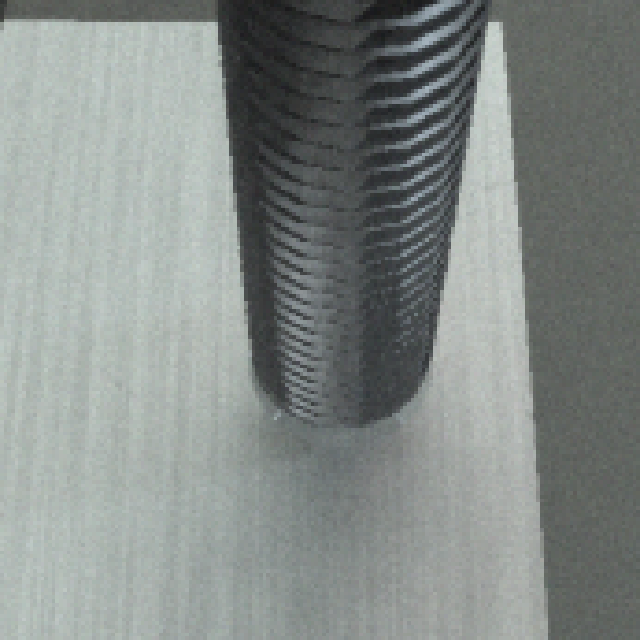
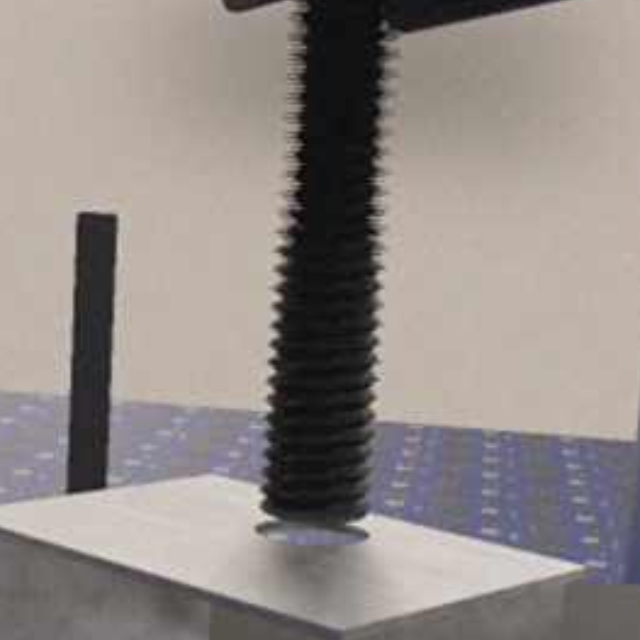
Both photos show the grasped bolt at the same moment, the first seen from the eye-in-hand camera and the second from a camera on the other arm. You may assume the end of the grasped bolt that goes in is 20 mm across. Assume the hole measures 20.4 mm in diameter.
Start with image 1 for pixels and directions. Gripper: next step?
It's lined up and straight, so guide it straight in.
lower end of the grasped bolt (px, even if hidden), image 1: (341, 349)
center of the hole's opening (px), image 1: (341, 360)
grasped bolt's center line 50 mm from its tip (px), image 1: (349, 119)
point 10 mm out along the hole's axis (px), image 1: (342, 326)
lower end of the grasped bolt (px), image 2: (313, 512)
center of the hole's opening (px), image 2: (312, 531)
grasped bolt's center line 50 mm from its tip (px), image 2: (332, 225)
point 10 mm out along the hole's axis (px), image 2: (315, 476)
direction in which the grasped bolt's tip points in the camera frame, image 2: [-0.07, 0.98, 0.20]
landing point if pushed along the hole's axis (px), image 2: (312, 531)
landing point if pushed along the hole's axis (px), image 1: (341, 360)
